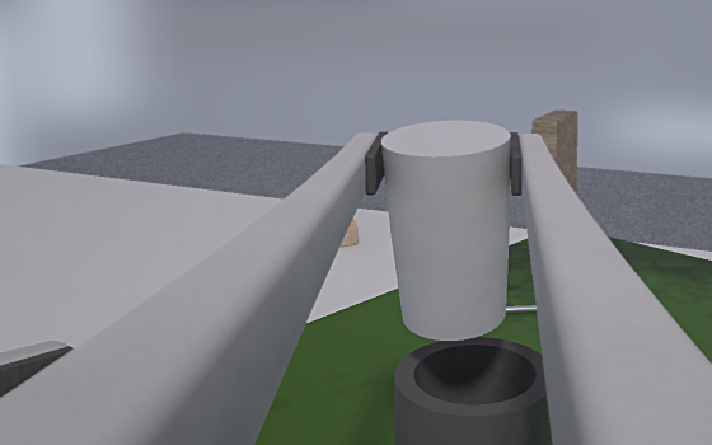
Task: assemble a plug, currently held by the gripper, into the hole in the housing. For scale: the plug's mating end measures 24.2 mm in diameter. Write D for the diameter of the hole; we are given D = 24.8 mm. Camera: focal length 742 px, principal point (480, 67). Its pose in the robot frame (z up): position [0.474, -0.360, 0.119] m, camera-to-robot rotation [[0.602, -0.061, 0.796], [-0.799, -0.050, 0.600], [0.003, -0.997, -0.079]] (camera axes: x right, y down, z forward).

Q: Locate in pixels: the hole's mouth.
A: (474, 372)
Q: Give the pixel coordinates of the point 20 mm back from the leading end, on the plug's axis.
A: (450, 221)
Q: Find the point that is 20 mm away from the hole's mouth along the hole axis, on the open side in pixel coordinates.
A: (475, 276)
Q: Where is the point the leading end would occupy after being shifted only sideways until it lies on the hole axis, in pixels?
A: (475, 322)
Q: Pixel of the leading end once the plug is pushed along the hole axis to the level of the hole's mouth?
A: (454, 361)
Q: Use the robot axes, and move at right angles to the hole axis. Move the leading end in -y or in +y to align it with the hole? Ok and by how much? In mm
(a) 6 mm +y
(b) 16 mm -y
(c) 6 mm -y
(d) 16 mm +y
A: c
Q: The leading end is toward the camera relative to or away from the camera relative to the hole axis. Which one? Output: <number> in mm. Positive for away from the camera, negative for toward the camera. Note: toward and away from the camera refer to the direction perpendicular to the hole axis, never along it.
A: +5
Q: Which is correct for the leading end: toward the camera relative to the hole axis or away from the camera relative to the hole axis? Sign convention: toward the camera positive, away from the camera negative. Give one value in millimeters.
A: -5
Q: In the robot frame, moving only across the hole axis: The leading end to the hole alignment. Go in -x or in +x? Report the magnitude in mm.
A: 1 mm -x
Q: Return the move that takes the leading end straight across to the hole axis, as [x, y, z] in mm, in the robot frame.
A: [-1.1, -6.3, 0.0]
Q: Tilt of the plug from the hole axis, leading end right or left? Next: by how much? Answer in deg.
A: 2 deg right
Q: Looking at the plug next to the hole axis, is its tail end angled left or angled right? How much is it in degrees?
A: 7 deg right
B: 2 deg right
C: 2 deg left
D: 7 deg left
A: C
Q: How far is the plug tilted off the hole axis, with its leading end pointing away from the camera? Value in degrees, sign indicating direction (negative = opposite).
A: +6
